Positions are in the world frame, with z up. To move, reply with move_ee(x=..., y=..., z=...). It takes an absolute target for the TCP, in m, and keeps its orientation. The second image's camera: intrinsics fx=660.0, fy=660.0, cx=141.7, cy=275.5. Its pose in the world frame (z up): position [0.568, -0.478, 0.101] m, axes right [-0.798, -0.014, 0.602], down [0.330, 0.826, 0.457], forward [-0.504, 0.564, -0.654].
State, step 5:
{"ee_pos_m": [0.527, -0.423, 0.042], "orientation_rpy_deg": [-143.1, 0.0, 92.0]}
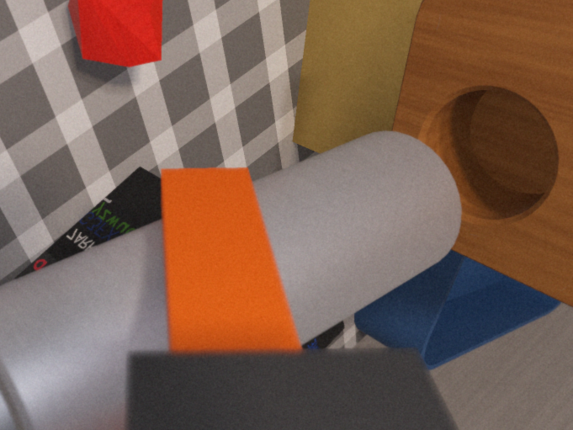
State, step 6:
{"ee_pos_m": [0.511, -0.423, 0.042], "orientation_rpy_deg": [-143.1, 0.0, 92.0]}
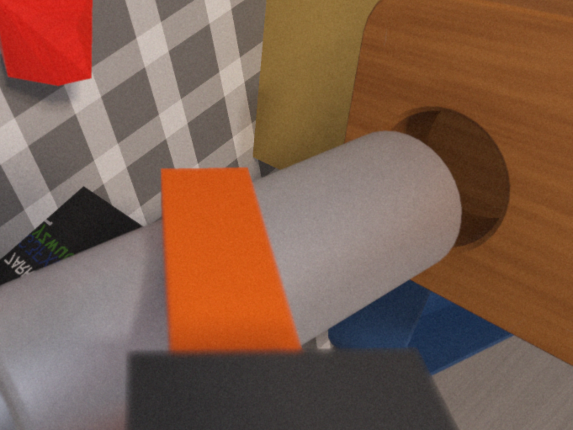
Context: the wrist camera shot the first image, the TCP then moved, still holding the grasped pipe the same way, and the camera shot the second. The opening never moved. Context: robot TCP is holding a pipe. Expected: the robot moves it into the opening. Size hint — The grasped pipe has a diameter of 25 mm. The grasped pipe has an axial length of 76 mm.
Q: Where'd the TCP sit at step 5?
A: [0.527, -0.423, 0.042]
